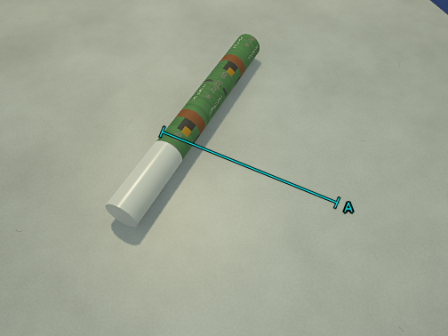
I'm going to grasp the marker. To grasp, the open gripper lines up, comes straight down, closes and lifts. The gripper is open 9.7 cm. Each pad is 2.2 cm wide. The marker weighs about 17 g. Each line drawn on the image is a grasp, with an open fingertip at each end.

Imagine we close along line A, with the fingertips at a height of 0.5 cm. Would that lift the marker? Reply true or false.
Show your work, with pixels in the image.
Open fingertips: (162, 131) and (336, 202)
Way in: clear.
The fingers overlap it by 1.1 cm from their tips.
Width at the pads: 2.0 cm
Once gripped, the pads press on it head-on.
Weight: about 17 g
Center of mass: (196, 114), 1.7 cm horizontally from the middle of where it's gripped
The pads can hold that.
Answer: true
